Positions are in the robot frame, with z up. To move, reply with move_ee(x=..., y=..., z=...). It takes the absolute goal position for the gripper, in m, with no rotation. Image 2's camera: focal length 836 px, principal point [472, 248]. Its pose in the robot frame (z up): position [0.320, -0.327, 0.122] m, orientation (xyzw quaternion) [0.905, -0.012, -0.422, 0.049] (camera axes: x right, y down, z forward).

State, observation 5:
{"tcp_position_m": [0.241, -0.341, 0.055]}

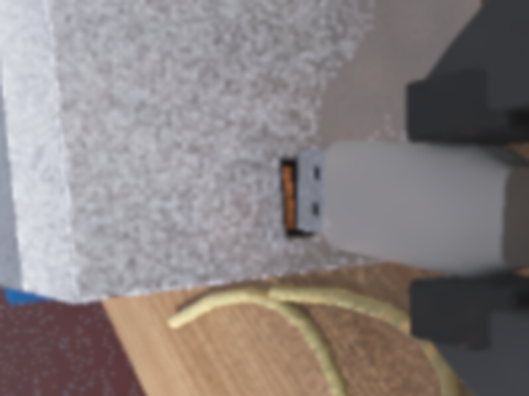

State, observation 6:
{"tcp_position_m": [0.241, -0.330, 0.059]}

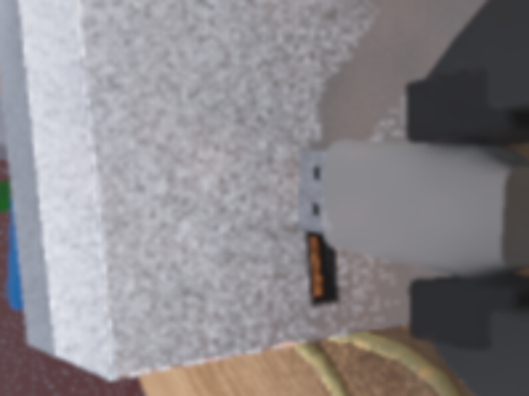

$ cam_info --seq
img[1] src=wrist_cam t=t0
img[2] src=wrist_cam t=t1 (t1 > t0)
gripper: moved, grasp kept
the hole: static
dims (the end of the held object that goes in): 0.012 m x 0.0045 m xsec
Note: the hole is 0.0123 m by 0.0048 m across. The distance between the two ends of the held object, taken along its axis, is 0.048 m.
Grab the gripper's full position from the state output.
[0.241, -0.330, 0.059]
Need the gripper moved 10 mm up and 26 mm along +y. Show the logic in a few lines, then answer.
Now at [0.241, -0.330, 0.059]
Move by [0.000, 0.026, 0.010]
x: 0.241 + 0.000 = 0.241
y: -0.330 + 0.026 = -0.304
z: 0.059 + 0.010 = 0.069
Final answer: move_ee(x=0.241, y=-0.304, z=0.069)
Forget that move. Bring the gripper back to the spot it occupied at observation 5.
move_ee(x=0.241, y=-0.341, z=0.055)
